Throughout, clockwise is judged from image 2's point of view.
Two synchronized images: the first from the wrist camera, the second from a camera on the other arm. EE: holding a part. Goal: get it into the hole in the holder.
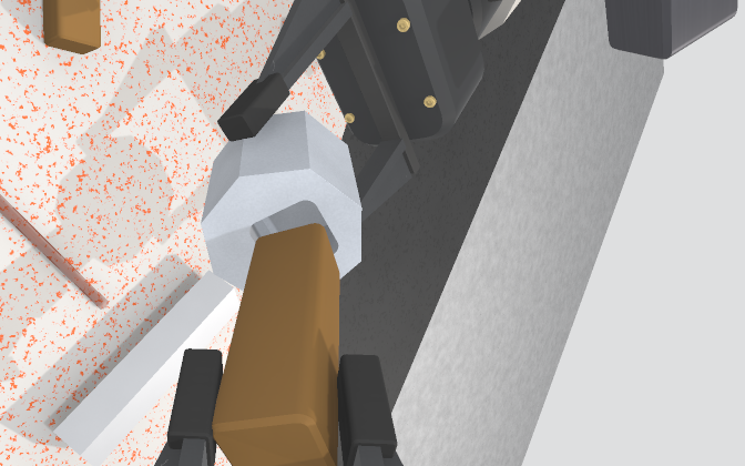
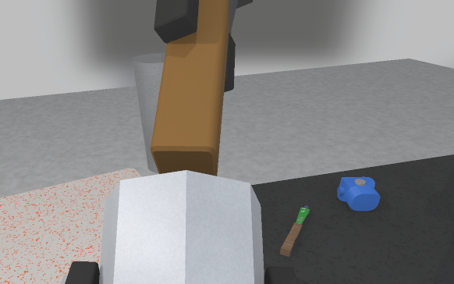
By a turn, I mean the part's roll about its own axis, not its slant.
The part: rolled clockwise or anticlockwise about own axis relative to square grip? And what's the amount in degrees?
clockwise, 22°
